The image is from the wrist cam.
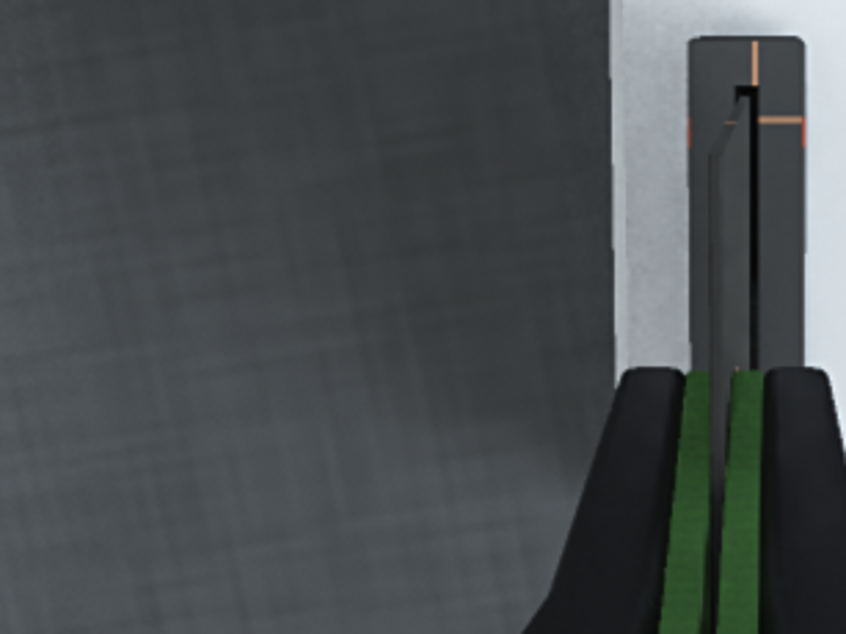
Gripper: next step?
It's lined up and straight, so slide it straight in.
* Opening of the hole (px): [747, 325]
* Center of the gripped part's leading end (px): [745, 335]
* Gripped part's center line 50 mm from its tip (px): [733, 444]
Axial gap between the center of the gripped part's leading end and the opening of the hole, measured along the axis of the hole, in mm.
Hard to tell from nearly end-on: roughly 1 to 22 mm. A side view would settle it.
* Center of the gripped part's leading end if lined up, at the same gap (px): [746, 334]
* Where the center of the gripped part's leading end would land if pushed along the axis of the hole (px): [746, 325]
